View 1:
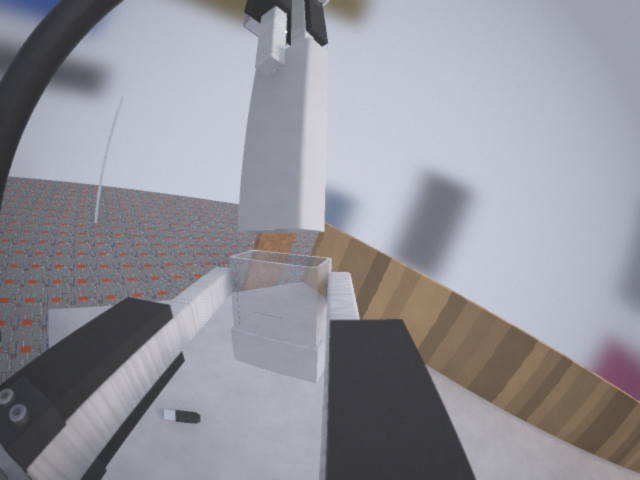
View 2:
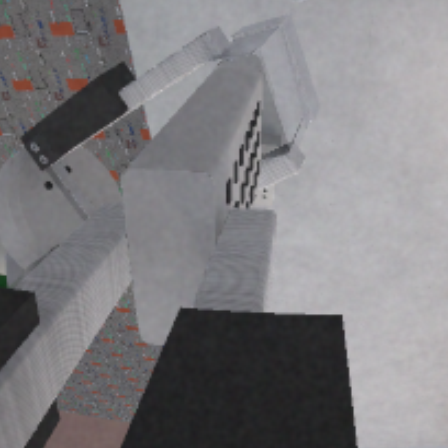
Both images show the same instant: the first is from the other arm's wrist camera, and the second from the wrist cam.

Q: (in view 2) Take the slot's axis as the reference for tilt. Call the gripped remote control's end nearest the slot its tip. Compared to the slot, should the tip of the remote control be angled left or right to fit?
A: Right.
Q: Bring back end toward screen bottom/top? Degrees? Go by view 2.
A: Toward screen bottom, 6°
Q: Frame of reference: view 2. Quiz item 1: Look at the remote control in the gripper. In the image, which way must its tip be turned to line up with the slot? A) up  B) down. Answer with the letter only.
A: A
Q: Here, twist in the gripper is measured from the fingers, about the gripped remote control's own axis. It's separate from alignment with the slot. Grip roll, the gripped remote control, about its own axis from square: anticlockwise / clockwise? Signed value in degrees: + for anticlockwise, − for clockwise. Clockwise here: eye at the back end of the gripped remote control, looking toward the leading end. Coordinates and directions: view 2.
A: 0
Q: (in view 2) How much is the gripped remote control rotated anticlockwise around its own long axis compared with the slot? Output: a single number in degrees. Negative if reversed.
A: -18
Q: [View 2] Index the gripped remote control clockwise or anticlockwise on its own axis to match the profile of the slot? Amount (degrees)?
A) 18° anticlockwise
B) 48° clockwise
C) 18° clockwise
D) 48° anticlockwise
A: A
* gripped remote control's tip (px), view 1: x=277, y=231
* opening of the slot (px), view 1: x=280, y=257
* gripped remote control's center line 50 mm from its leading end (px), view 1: x=282, y=136
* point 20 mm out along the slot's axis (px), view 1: x=280, y=218
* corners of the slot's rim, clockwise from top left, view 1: x=232, y=256, x=253, y=250, x=328, y=258, x=316, y=267
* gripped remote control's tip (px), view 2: x=237, y=124
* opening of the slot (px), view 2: x=252, y=109
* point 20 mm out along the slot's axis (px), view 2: x=239, y=128
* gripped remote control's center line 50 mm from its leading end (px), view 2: x=215, y=171
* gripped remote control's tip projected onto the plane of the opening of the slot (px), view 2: x=246, y=111
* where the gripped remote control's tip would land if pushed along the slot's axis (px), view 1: x=277, y=259
